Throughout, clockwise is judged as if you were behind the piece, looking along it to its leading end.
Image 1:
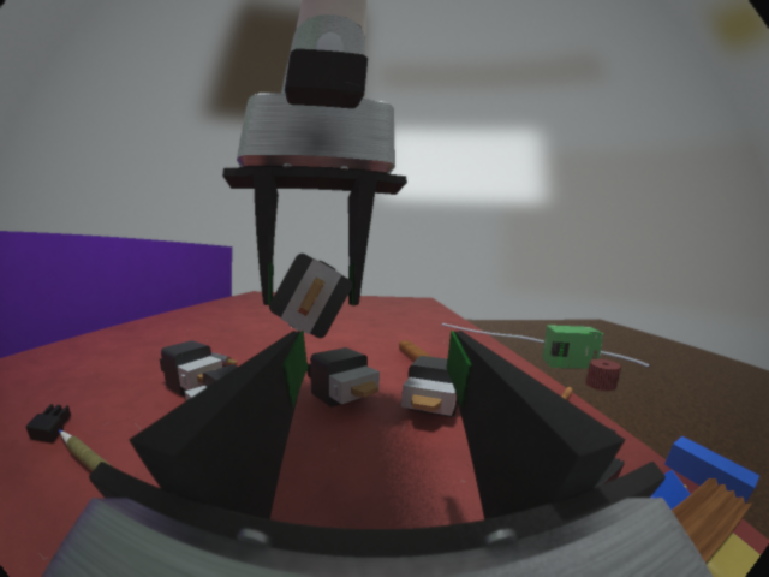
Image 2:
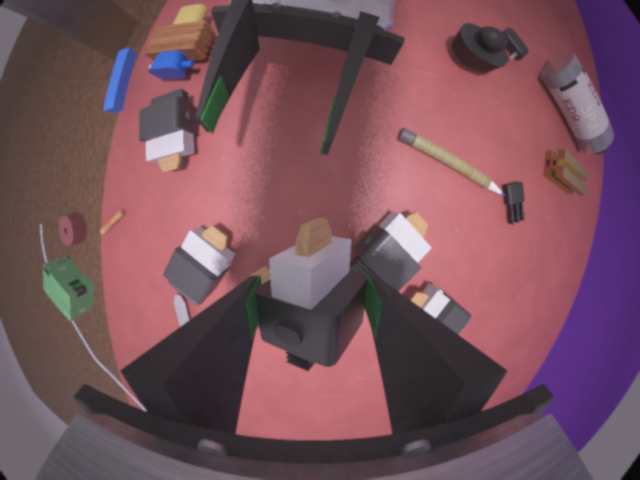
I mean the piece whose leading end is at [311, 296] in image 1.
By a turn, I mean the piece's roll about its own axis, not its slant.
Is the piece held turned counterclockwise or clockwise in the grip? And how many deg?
counterclockwise, 28.9 degrees
